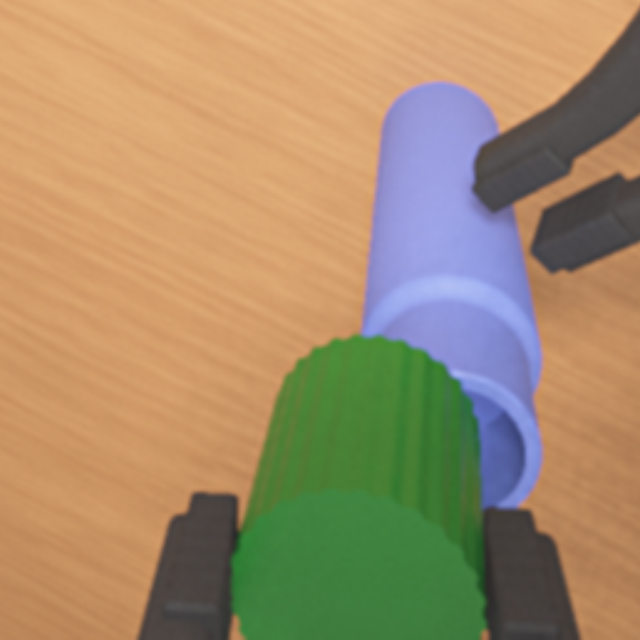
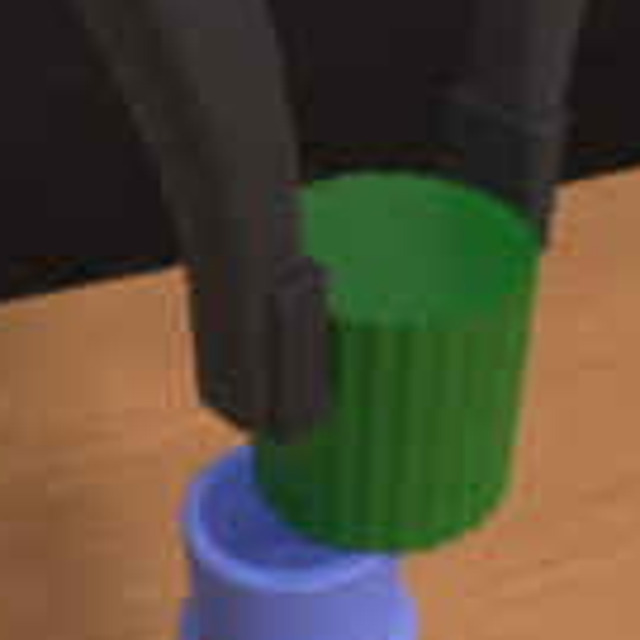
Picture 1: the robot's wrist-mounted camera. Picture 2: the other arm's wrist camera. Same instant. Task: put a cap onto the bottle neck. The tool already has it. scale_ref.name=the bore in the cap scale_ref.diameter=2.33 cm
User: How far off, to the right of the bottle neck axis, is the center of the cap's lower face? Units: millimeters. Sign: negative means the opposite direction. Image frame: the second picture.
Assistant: 9.3
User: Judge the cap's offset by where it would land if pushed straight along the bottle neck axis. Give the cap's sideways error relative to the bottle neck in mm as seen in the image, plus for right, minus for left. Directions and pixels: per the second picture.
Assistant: +9.3 mm
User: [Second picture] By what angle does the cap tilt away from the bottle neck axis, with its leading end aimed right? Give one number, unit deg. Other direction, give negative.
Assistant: -1.4
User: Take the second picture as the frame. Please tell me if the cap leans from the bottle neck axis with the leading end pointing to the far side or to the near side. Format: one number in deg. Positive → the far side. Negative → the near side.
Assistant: -1.4
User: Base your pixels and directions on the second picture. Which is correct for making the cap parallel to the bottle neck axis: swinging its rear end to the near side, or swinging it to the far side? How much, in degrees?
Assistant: Near side, 1.4°
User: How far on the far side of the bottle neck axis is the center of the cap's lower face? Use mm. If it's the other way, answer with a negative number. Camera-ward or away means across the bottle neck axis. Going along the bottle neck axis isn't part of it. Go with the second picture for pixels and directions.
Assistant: 5.4
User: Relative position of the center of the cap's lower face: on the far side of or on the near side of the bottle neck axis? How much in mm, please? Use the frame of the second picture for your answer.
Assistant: Far side, 5.4 mm
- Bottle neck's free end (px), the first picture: (454, 451)
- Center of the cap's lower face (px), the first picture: (375, 428)
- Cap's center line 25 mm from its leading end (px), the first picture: (356, 587)
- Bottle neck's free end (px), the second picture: (291, 504)
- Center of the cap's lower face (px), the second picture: (381, 463)
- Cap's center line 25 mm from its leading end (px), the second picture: (391, 260)
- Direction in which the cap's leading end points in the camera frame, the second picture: [0.03, 0.88, 0.47]
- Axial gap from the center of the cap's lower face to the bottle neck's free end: 0.6 mm
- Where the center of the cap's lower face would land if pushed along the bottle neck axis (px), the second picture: (380, 467)
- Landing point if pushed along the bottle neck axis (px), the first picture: (375, 425)
